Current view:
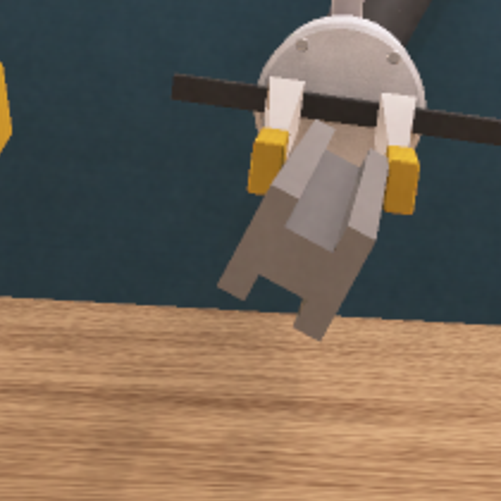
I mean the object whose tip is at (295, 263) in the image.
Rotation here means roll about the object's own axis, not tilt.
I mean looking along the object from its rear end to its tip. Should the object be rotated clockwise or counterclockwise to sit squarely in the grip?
clockwise

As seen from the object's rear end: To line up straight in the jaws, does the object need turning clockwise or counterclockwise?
clockwise

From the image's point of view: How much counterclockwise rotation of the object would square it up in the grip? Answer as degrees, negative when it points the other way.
20

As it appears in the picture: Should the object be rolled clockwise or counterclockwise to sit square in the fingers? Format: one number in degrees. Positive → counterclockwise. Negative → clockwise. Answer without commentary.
20
